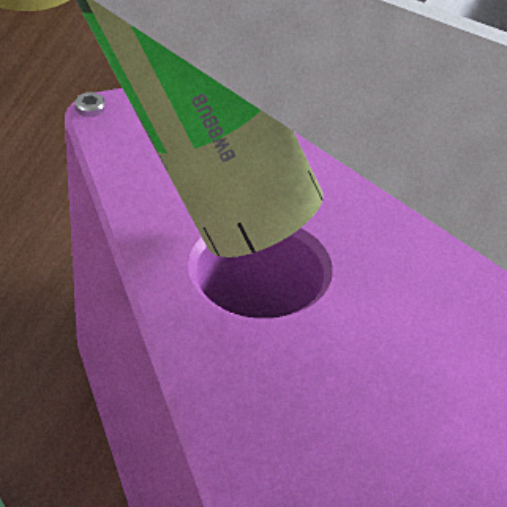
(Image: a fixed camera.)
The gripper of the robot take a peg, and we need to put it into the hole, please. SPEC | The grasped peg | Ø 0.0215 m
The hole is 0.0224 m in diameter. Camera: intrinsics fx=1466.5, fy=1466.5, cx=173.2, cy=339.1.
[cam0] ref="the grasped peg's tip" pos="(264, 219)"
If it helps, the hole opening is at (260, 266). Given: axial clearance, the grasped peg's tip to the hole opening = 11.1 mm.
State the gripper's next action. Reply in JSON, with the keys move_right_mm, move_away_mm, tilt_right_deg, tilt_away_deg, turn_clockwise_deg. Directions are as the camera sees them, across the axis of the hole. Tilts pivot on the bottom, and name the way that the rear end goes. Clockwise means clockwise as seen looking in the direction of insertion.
{"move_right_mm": -0.1, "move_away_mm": 0.0, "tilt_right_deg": 28, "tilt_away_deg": -15, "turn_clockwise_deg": 0}
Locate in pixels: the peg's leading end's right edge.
(323, 196)
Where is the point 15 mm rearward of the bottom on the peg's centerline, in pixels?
(226, 144)
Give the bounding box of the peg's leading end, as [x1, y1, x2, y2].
[207, 182, 322, 257]
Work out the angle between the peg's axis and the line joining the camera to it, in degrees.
66
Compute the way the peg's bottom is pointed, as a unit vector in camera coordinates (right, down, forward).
[0.44, 0.78, 0.44]
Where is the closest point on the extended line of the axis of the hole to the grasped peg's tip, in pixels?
(263, 219)
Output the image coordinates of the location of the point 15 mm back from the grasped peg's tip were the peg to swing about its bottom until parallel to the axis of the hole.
(269, 150)
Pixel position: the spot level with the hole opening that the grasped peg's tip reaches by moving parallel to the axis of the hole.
(260, 266)
